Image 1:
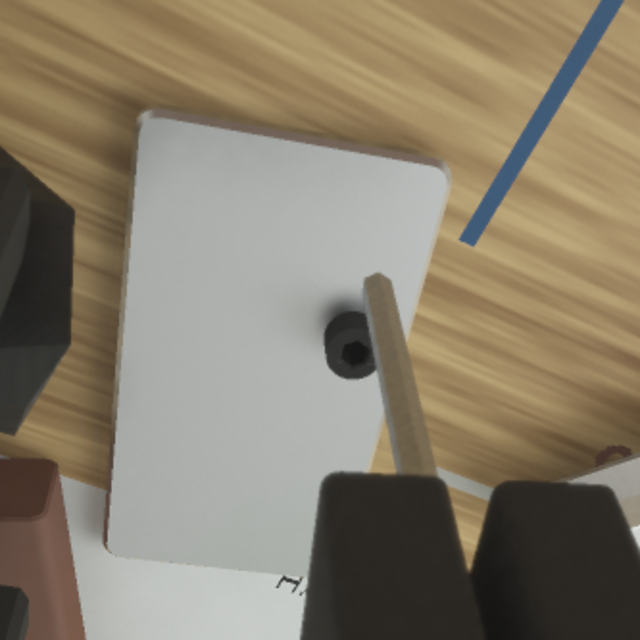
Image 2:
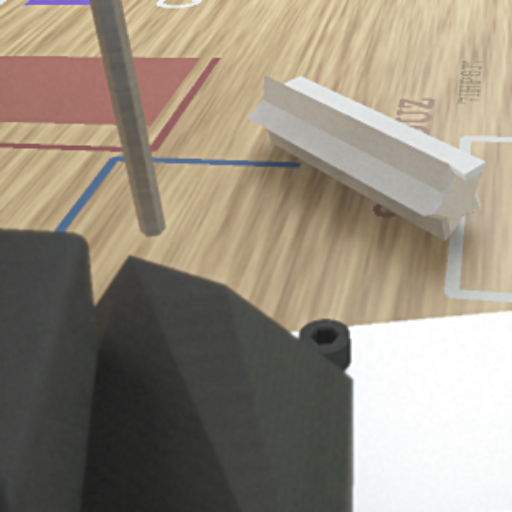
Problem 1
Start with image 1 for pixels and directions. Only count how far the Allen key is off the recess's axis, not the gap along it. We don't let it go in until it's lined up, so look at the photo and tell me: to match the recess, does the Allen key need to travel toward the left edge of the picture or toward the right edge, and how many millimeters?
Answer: Toward the left edge, 5.0 mm
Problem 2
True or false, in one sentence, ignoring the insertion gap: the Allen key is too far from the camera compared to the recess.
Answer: False, it is not too far from the camera.
